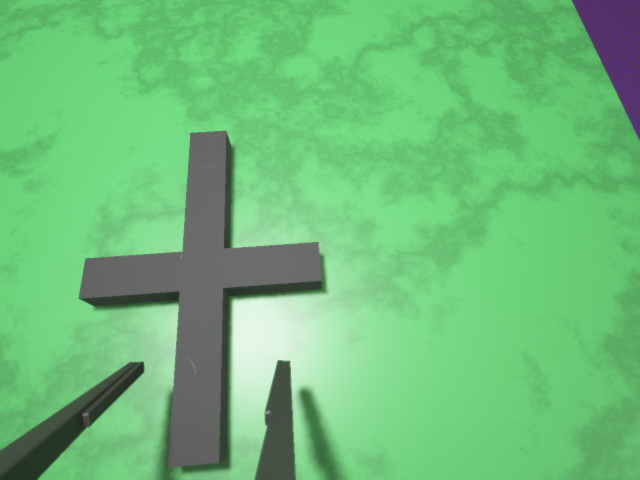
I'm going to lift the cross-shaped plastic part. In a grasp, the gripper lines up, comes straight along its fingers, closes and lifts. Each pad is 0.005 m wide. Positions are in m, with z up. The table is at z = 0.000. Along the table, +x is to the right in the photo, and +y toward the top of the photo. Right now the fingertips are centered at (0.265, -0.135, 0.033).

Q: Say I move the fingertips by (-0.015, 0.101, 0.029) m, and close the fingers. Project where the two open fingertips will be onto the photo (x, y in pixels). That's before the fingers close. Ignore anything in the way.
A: (123, 112) and (245, 111)

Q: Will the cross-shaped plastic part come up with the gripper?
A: No.

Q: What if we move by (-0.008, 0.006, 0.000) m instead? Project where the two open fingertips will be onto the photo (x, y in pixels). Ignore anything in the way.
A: (126, 349) and (257, 348)
